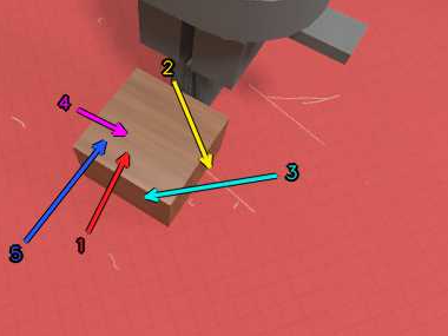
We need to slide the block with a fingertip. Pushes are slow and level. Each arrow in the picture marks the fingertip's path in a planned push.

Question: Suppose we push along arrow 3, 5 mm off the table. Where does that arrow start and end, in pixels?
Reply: From [275, 175] to [146, 196]

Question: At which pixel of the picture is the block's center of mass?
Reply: [152, 148]

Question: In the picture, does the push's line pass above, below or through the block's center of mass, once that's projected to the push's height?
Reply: Below it

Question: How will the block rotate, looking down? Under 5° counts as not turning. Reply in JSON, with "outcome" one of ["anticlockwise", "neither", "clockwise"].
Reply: {"outcome": "clockwise"}
